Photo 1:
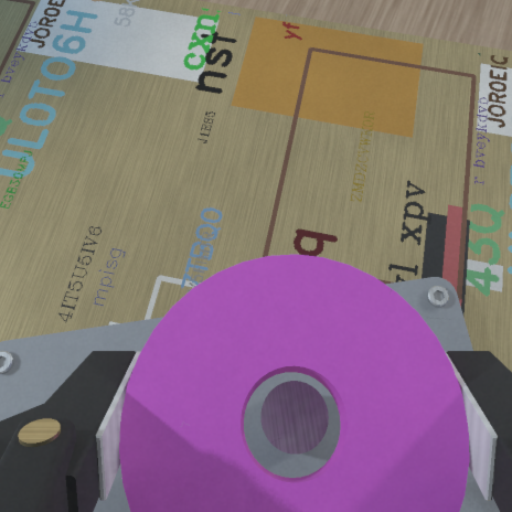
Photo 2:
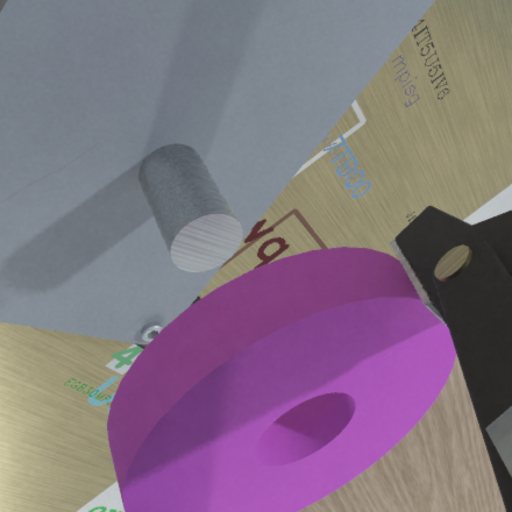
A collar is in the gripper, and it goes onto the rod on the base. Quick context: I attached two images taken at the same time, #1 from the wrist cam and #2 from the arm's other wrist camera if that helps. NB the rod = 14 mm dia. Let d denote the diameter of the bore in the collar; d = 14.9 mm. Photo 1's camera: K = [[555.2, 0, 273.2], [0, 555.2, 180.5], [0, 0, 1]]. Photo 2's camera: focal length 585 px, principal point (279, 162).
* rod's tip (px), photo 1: (294, 416)
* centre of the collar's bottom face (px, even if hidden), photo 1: (292, 423)
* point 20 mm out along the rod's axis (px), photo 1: (298, 413)
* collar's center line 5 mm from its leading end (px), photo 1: (293, 422)
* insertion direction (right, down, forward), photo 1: [0.00, 0.41, 0.91]
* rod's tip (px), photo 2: (207, 243)
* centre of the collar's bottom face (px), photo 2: (278, 374)
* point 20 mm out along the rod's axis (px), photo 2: (248, 325)
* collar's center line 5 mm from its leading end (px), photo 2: (293, 404)
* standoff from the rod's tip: 31.3 mm
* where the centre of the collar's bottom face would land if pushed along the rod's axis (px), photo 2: (207, 234)
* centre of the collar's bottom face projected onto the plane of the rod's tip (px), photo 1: (287, 425)
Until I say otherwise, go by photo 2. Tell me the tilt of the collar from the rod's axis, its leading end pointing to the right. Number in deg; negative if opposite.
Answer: 0
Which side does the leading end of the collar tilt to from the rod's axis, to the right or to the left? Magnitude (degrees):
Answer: 0 degrees
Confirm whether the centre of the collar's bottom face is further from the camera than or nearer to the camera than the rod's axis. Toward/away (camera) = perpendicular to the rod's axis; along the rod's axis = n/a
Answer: nearer
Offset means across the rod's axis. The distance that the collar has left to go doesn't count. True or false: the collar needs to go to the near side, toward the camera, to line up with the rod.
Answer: False
